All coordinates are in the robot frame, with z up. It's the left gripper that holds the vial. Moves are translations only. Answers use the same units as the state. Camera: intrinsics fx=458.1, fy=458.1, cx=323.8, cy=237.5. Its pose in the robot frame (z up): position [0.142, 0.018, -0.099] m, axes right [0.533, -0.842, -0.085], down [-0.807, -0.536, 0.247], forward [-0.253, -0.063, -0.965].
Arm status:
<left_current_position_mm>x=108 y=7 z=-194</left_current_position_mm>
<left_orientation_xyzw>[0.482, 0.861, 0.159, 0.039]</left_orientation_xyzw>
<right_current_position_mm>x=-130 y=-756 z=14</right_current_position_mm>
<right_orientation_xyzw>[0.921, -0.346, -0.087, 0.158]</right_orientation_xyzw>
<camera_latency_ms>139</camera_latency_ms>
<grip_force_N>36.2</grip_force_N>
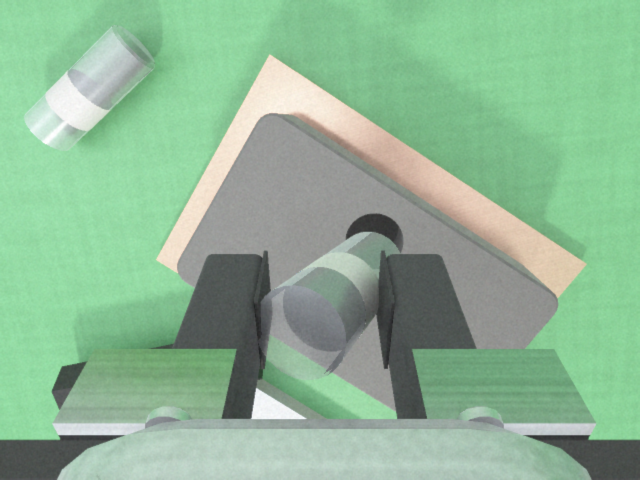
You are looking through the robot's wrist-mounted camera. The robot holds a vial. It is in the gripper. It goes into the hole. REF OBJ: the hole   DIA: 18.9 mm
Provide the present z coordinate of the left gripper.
-194 mm

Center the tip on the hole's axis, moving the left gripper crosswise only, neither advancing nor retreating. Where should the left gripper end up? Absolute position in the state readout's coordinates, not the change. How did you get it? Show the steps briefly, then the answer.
Now at x=108 y=7 z=-194
Move by x=1 y=-1 z=0
x: 108 + 1 = 109
y: 7 - 1 = 6
z: -194 + 0 = -194
Answer: x=109 y=6 z=-194

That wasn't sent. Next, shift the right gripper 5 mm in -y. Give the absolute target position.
x=-130 y=-761 z=14

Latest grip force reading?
36.2 N
